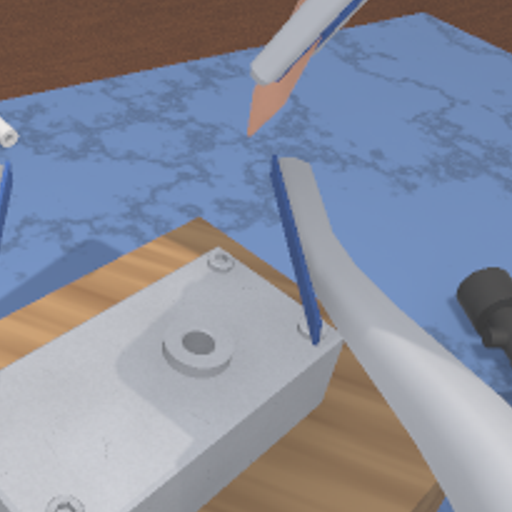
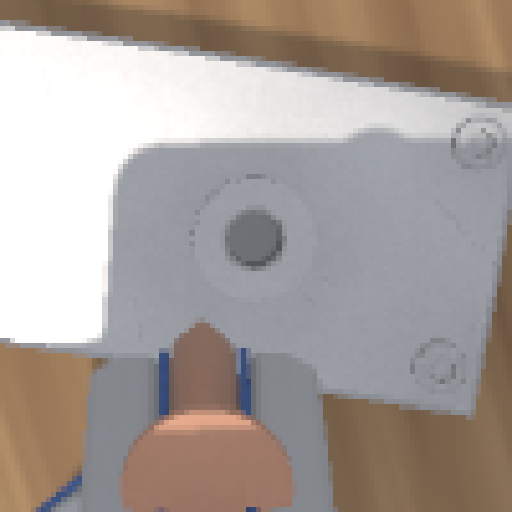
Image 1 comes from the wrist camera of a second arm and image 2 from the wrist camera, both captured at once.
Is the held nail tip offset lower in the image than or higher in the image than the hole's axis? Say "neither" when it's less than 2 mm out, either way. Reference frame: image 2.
Lower
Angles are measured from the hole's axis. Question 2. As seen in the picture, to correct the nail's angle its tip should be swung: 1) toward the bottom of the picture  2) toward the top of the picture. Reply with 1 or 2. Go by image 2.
1
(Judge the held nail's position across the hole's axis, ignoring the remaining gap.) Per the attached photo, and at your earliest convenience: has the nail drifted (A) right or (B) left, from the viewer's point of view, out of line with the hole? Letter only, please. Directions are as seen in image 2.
B
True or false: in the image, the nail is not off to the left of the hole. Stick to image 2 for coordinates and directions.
False
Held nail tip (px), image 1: (249, 134)
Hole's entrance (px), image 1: (199, 341)
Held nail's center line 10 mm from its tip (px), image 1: (275, 84)
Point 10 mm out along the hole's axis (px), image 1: (206, 305)
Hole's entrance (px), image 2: (254, 239)
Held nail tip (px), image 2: (201, 324)
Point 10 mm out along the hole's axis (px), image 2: (258, 244)
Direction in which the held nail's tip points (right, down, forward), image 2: [-0.04, -0.40, 0.92]
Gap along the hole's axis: 54 mm
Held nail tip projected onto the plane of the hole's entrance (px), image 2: (200, 274)
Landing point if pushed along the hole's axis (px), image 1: (197, 369)
